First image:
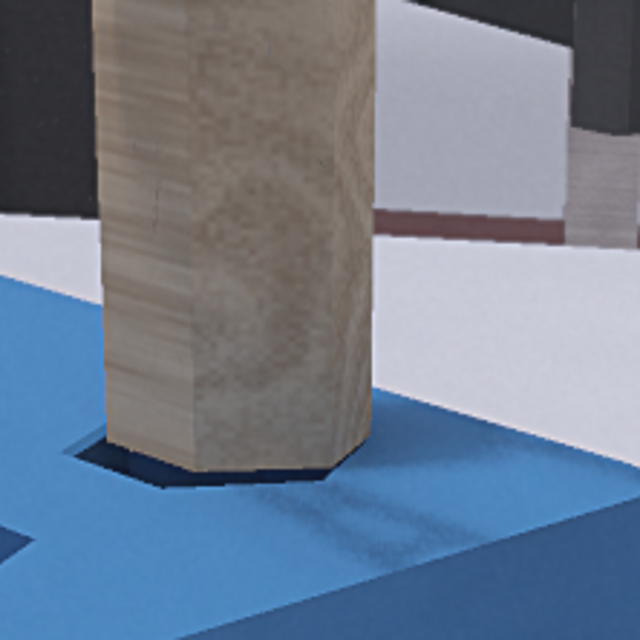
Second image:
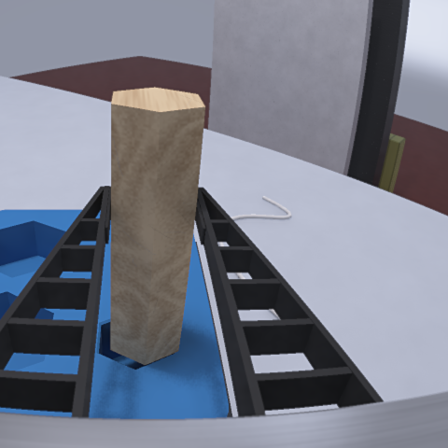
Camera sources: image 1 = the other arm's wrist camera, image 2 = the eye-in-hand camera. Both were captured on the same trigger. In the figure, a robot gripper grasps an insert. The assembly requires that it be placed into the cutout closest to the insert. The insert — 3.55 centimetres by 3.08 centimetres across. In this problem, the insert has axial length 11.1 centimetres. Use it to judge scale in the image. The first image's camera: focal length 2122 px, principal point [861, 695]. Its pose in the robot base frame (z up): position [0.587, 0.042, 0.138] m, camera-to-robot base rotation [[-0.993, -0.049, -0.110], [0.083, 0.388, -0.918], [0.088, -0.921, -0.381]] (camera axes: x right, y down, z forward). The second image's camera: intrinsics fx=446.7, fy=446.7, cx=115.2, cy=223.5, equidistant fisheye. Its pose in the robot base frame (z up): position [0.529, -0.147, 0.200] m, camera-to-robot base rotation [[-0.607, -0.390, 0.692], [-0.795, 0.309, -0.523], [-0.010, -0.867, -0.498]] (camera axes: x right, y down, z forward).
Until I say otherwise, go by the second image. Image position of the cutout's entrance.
[135, 337]

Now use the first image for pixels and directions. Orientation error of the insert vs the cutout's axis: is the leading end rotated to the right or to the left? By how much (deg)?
1 deg left

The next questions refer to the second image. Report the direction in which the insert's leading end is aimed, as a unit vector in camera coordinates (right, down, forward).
[-0.01, 0.87, 0.50]

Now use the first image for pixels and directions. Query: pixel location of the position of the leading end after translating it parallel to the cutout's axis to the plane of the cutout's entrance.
[242, 440]

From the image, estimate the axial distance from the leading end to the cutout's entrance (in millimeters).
0

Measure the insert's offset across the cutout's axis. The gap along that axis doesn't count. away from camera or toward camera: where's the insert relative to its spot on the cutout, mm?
away from camera, 3 mm

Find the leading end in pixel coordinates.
[242, 437]

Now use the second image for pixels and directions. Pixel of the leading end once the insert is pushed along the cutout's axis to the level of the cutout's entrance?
[144, 337]

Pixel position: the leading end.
[144, 337]

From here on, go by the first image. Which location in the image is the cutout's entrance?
[218, 445]

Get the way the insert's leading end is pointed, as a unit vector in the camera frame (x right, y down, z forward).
[-0.10, 0.92, 0.37]

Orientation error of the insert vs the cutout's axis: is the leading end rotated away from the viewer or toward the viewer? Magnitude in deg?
1 deg toward

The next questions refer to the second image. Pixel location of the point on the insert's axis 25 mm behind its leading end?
[147, 296]
